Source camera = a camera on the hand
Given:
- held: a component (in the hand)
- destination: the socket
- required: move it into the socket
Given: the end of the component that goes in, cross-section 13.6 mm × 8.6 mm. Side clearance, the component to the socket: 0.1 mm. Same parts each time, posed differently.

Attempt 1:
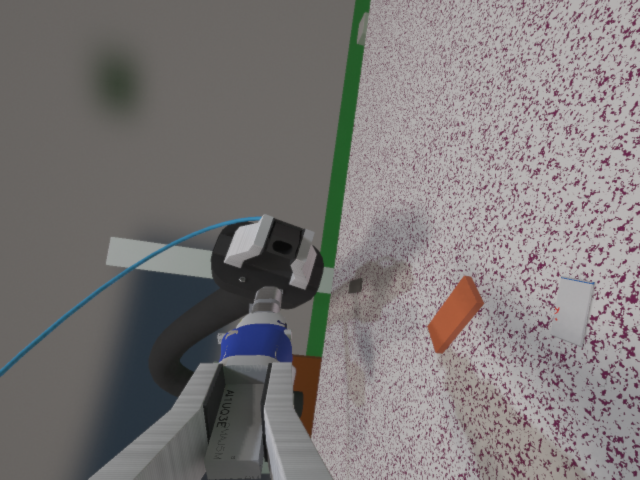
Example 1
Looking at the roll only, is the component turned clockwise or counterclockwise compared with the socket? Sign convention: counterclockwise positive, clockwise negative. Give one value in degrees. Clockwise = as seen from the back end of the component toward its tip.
+22
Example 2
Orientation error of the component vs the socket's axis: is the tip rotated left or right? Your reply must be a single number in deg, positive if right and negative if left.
0
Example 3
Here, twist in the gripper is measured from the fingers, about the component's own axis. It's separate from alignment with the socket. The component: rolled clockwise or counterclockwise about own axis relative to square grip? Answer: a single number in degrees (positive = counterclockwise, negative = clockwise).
0
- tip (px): [270, 291]
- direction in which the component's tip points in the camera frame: [-0.01, -0.43, 0.90]

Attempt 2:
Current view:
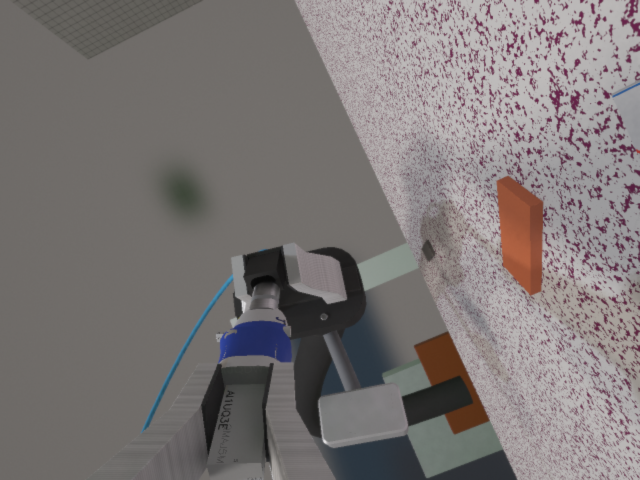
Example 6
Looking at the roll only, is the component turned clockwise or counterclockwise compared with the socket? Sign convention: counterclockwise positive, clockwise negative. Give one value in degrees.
-14
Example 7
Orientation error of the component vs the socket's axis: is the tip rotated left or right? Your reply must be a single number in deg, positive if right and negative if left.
-2
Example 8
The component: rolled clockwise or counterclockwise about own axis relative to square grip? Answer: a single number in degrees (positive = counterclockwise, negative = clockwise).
0
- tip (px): [267, 286]
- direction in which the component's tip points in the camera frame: [-0.03, -0.47, 0.88]

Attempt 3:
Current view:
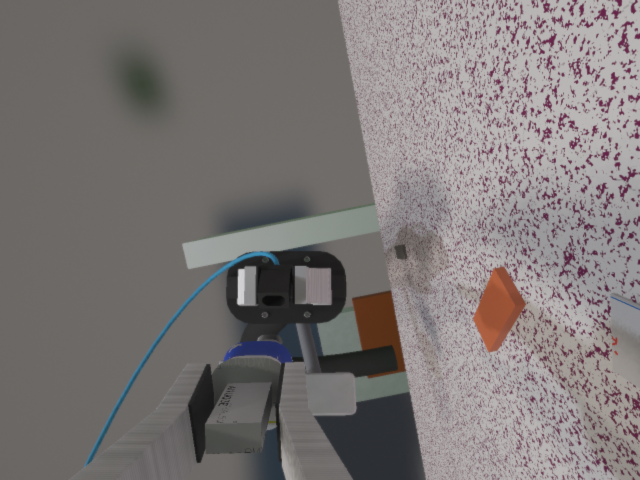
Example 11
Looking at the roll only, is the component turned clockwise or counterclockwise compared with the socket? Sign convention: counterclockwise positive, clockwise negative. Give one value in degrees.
0
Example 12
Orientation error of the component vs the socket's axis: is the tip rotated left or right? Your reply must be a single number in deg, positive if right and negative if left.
+4
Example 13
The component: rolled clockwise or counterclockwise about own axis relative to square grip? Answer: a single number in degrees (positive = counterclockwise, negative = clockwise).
0
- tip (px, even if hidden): [270, 340]
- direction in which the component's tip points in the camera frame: [-0.02, -0.02, 1.00]

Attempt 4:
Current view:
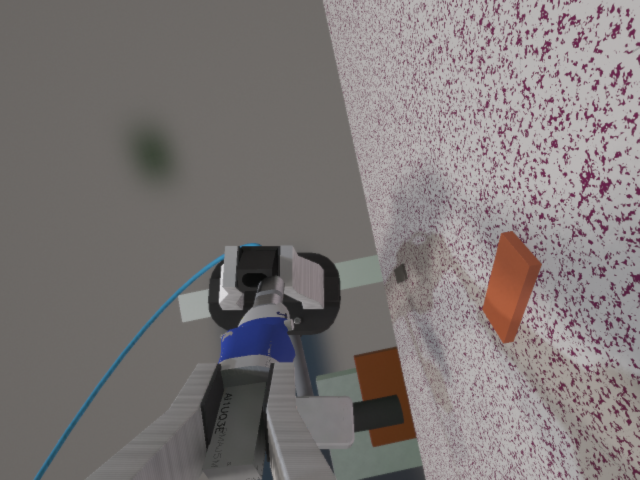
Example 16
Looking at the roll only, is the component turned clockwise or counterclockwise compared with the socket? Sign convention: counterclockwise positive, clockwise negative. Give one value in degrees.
+13
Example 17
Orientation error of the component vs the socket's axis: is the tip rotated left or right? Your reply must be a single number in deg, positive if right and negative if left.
0
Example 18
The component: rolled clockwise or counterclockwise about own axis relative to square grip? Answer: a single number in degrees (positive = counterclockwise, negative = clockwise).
+13
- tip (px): [272, 281]
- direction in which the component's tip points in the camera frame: [0.02, -0.52, 0.86]

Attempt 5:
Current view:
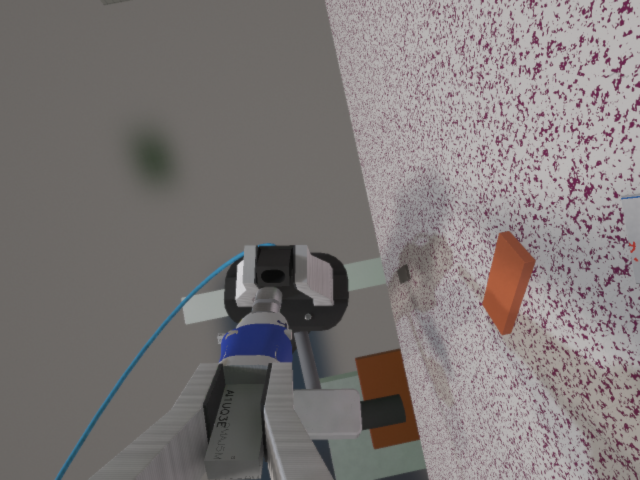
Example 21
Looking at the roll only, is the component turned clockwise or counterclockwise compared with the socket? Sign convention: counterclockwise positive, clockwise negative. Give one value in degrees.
0
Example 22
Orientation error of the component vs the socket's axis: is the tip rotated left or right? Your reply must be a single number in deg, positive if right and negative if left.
0
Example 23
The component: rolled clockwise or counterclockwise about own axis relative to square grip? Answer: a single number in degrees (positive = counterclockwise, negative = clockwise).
0
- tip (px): [270, 291]
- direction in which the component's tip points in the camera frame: [-0.01, -0.43, 0.90]

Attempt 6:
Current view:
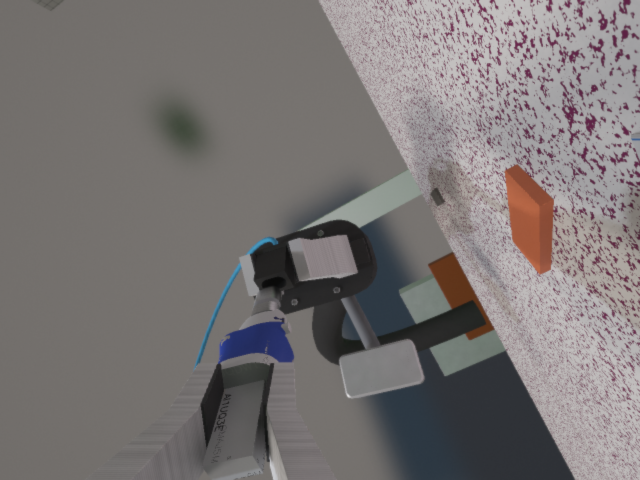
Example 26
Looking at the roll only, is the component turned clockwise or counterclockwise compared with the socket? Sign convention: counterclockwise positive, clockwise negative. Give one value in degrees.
-3
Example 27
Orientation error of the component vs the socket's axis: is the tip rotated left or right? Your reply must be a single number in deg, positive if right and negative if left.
+3
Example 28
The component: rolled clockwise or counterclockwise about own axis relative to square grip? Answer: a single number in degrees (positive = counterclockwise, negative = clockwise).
+17
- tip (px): [270, 291]
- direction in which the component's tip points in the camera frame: [-0.01, -0.43, 0.90]

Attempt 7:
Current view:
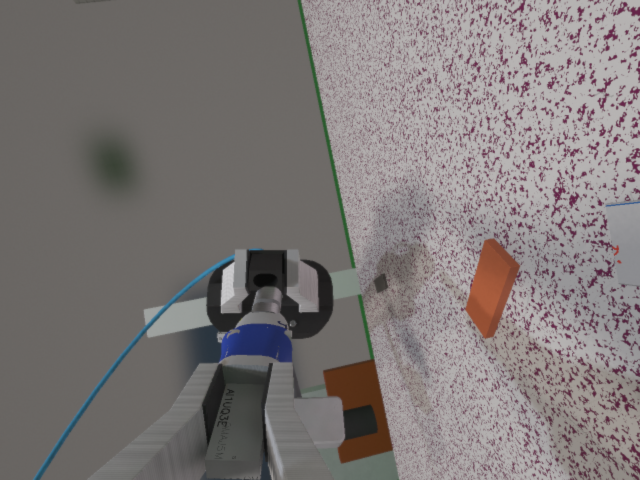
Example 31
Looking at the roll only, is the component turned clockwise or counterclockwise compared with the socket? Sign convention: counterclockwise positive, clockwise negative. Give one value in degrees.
0
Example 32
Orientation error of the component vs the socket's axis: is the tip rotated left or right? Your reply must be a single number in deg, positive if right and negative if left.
+4
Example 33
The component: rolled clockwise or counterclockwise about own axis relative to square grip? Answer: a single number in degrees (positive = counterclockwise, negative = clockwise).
-3
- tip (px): [270, 291]
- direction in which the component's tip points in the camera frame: [-0.01, -0.43, 0.90]

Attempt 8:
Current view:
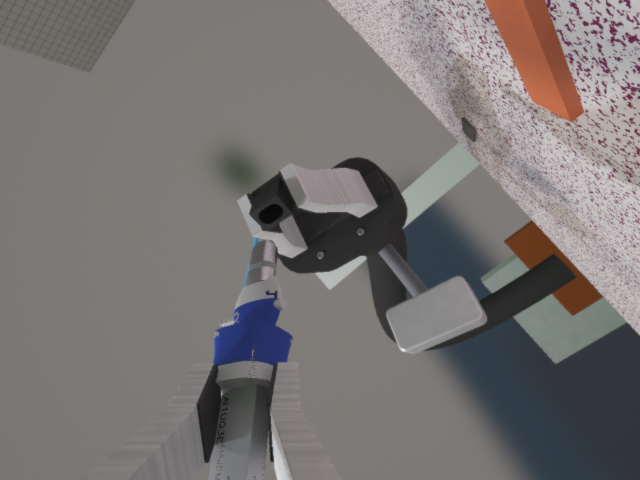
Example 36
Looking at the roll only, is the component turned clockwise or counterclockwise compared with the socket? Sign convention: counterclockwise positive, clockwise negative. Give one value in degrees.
-5
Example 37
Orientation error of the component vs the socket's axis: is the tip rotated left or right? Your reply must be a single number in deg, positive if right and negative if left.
-4
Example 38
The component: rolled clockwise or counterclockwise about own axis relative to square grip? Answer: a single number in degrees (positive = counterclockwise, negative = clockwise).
+30
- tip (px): [265, 244]
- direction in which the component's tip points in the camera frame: [0.01, -0.80, 0.60]
